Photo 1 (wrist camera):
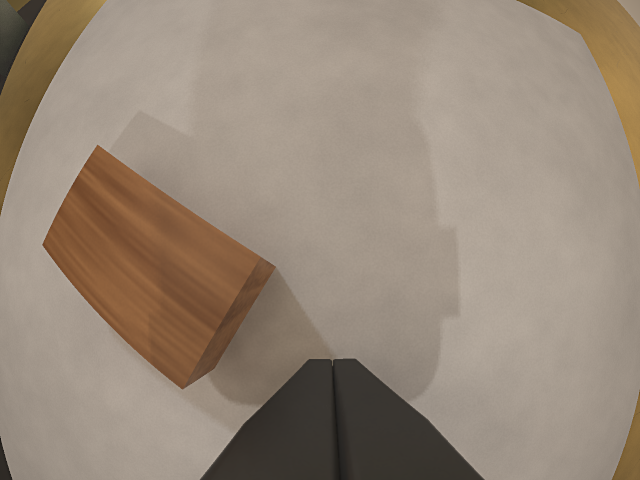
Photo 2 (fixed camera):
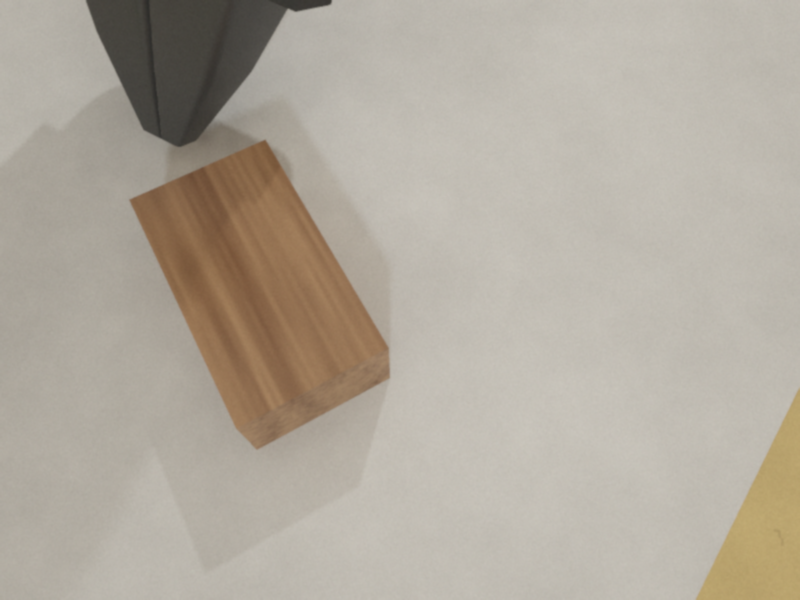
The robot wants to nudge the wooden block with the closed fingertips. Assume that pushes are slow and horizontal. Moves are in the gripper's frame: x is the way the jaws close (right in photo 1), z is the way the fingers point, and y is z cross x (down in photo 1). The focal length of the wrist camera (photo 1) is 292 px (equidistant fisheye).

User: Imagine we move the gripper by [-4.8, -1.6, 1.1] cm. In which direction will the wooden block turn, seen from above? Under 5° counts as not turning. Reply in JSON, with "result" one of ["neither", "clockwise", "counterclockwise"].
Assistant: {"result": "clockwise"}
